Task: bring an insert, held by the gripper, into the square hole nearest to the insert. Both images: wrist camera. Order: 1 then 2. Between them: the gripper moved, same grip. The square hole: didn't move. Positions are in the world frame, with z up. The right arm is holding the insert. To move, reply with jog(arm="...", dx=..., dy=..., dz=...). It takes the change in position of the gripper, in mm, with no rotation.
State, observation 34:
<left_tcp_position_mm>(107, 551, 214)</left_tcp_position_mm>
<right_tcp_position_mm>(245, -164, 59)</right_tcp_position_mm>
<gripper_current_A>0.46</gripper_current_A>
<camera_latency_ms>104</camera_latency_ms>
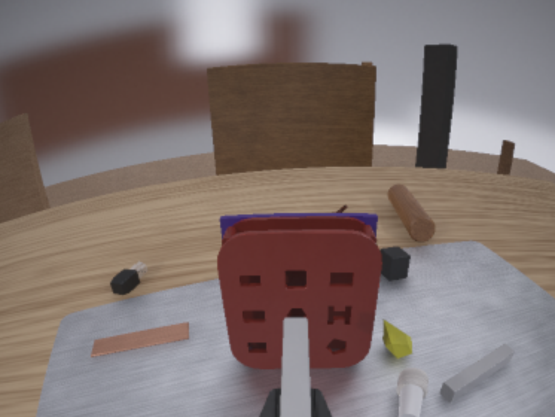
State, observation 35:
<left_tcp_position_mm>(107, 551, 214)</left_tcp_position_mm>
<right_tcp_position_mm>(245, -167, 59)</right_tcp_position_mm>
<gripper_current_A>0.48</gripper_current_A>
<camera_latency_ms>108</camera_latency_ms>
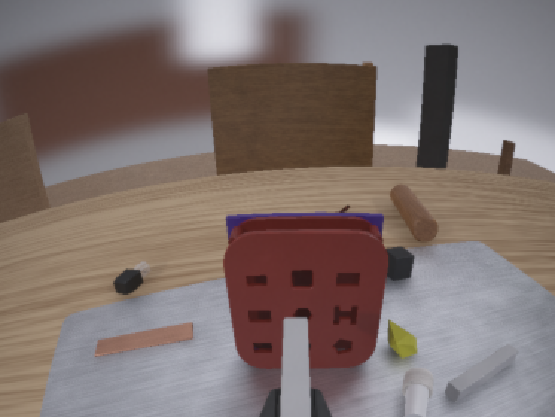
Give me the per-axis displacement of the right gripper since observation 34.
(0, -3, 0)
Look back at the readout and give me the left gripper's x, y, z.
(107, 551, 214)
